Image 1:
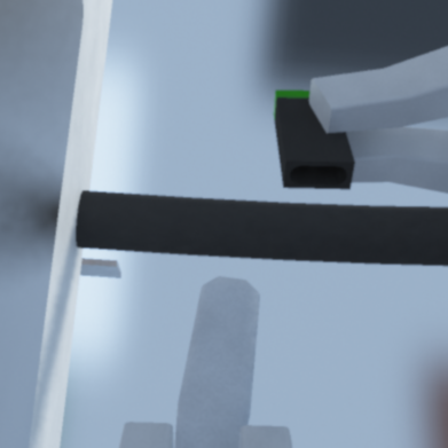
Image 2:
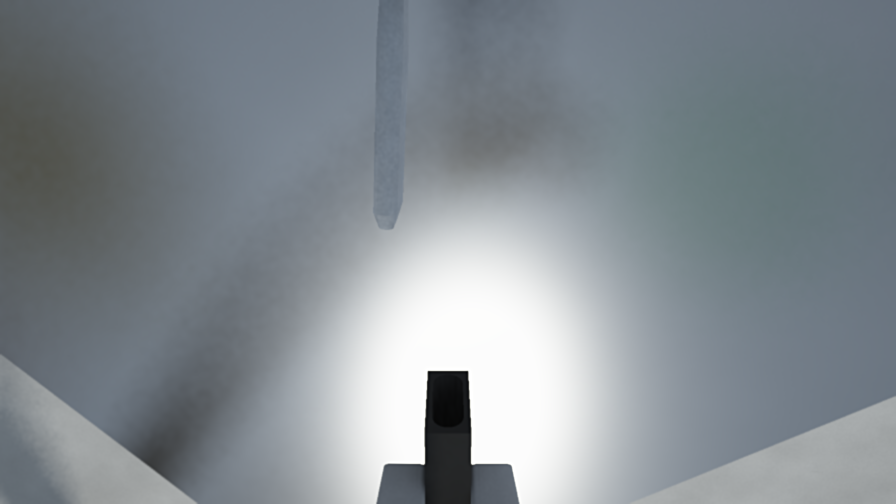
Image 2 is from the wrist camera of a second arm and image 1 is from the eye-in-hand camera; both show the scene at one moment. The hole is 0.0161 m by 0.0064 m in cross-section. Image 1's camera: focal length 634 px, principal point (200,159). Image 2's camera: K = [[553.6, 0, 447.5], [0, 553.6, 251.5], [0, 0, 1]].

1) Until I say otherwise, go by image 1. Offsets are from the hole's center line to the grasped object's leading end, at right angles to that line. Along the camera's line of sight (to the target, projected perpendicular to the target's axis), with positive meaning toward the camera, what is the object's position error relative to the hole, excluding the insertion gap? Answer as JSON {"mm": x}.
{"mm": -9.3}
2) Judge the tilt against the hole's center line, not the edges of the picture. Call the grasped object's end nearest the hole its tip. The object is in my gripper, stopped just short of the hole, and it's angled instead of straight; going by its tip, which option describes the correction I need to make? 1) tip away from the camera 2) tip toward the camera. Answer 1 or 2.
2
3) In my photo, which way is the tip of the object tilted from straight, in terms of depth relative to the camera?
Away from the camera
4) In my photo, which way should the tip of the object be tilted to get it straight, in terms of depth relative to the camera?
Toward the camera
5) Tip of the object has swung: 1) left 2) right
2
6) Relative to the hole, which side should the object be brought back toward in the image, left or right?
Right
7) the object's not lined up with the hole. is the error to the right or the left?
to the left
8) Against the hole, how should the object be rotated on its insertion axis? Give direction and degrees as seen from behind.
Anticlockwise 2°
